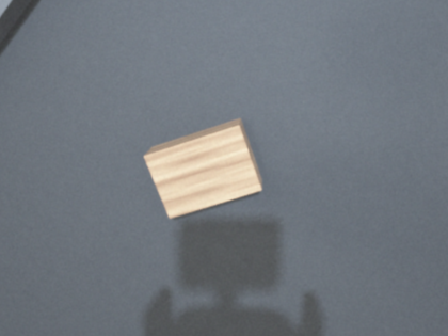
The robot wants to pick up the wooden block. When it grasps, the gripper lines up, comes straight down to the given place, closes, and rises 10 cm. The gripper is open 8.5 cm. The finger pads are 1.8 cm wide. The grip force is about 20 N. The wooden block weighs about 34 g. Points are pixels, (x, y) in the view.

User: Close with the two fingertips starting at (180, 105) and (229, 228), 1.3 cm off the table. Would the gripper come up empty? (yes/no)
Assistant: no
